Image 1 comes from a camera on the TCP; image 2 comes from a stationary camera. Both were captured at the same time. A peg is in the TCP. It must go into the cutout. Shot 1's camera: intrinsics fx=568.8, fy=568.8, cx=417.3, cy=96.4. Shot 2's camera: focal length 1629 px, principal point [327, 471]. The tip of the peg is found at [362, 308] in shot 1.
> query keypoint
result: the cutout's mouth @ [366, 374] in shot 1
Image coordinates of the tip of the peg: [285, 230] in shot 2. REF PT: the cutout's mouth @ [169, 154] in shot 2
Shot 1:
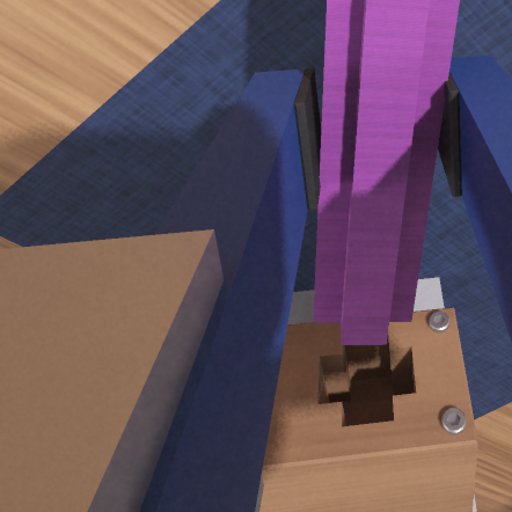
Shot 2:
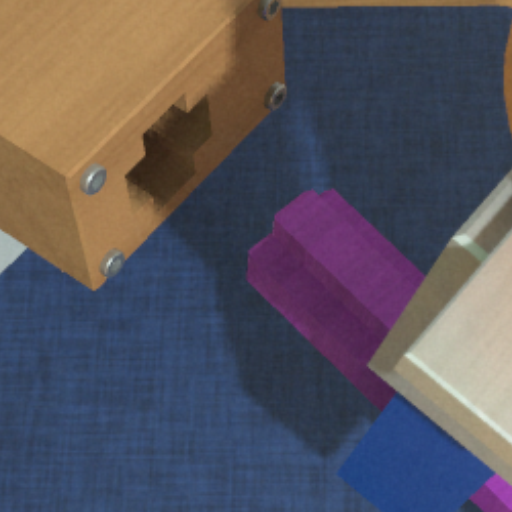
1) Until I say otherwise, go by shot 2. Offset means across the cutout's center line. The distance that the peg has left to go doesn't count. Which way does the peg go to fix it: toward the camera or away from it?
Away from the camera, 1.4 mm.
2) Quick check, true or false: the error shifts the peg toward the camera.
True
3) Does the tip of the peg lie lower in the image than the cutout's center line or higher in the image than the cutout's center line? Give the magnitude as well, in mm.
Lower, 0.7 mm
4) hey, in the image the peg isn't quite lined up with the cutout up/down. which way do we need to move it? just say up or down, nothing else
up
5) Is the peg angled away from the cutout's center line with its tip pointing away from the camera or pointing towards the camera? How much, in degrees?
Towards, 3 deg
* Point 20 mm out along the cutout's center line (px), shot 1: [360, 333]
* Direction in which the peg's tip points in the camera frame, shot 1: [-0.11, 0.89, 0.44]
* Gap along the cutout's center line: 32.3 mm
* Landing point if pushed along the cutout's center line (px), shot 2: [165, 156]
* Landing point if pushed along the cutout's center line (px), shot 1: [371, 376]
